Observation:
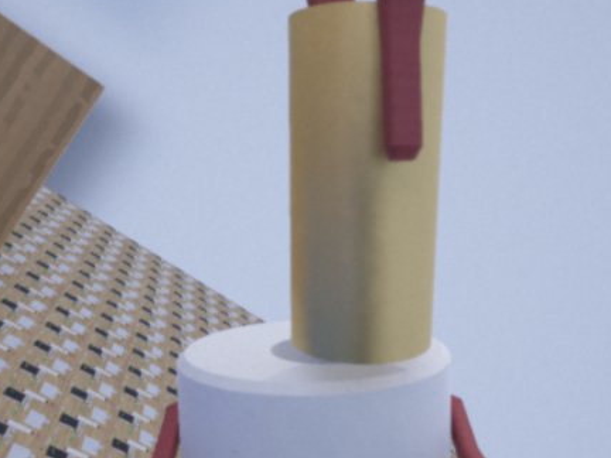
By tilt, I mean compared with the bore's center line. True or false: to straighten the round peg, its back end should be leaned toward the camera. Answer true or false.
false
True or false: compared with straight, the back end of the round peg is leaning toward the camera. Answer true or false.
true
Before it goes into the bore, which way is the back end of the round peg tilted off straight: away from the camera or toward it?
The back end is tilted 6° toward the camera.
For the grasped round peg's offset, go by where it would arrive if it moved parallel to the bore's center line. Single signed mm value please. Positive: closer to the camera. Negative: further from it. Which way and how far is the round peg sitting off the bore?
19
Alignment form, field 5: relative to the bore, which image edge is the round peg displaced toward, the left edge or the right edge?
Right edge
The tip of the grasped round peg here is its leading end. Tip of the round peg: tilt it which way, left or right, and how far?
2° to the right
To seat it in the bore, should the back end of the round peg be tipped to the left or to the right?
left
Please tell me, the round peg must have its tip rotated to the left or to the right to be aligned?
To the right.
